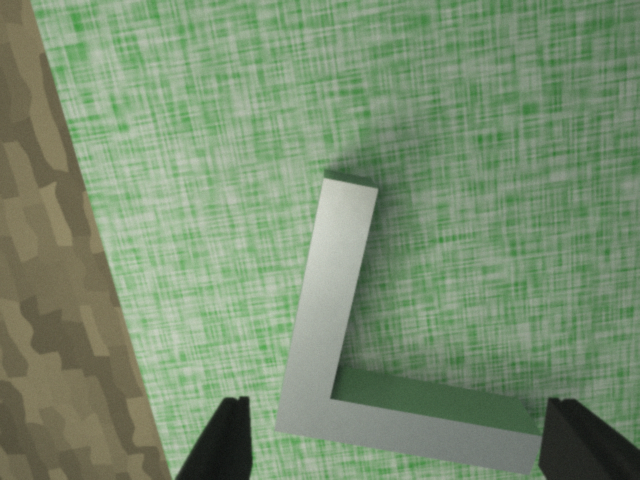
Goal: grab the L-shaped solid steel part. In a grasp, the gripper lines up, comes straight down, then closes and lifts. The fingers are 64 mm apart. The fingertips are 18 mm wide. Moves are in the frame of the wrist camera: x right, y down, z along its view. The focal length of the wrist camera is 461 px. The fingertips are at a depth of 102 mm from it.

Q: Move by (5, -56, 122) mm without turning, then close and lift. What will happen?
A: It swings in the fingers, since they grip too far from its center of mass.

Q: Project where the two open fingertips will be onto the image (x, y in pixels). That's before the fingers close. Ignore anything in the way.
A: (299, 212) and (431, 211)

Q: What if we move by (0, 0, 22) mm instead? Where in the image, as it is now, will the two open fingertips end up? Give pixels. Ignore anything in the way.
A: (263, 396) and (502, 397)
